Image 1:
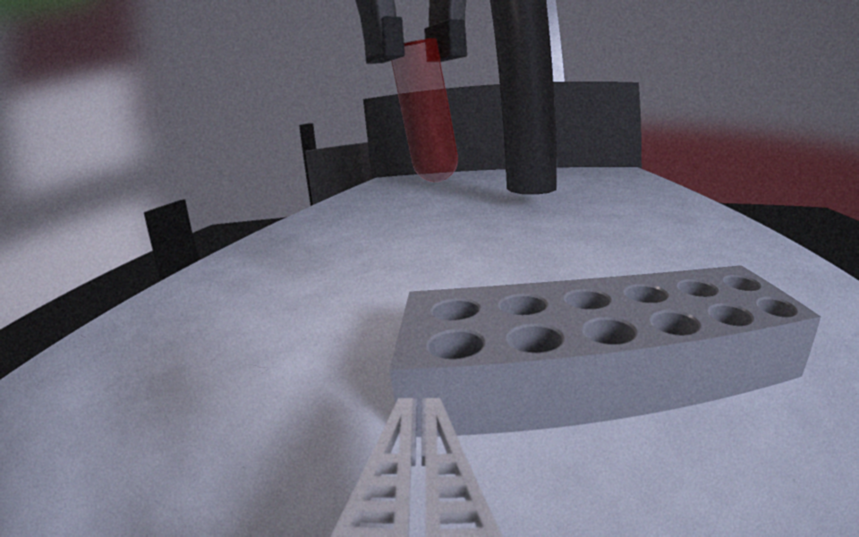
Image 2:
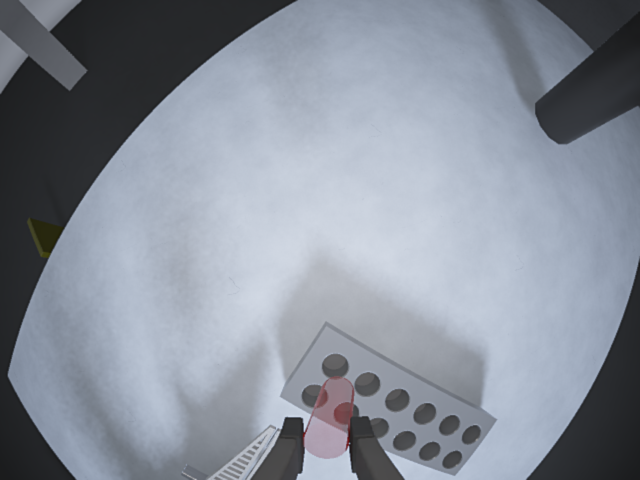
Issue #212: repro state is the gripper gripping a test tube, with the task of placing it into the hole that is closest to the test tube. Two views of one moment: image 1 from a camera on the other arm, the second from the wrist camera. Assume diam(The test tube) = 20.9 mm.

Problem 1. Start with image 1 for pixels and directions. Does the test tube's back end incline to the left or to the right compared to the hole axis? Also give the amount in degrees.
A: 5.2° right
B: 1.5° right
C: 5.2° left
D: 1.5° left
C
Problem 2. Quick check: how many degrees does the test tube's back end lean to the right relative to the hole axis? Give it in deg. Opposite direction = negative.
-5.2
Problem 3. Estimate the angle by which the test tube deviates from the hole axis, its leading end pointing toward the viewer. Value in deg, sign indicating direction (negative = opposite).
-7.6
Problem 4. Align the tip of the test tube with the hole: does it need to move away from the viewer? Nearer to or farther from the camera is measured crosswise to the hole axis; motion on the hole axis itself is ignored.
No
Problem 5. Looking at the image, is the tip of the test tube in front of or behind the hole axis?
Behind
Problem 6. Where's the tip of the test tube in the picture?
(439, 180)
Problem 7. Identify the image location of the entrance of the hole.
(455, 308)
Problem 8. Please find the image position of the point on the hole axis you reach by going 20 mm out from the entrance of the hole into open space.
(452, 271)
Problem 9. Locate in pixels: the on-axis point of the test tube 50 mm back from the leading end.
(418, 74)
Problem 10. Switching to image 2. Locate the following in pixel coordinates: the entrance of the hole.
(335, 366)
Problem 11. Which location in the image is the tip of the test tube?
(339, 385)
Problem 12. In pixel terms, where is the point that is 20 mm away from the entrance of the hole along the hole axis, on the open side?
(336, 373)
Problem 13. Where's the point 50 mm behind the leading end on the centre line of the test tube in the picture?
(329, 425)
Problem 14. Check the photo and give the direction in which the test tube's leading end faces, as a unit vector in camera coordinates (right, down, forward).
[0.15, 0.05, 0.99]
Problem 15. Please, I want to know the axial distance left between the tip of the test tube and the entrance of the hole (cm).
6.3 cm
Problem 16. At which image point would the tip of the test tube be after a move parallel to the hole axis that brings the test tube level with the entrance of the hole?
(334, 361)
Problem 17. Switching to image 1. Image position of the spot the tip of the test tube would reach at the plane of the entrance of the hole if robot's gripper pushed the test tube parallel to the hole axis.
(449, 305)
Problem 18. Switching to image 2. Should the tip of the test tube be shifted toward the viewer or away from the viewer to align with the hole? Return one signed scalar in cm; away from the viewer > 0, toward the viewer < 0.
0.5
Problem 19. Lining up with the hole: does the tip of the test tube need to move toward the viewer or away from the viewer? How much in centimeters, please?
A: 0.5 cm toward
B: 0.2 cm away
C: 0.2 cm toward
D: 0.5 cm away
D
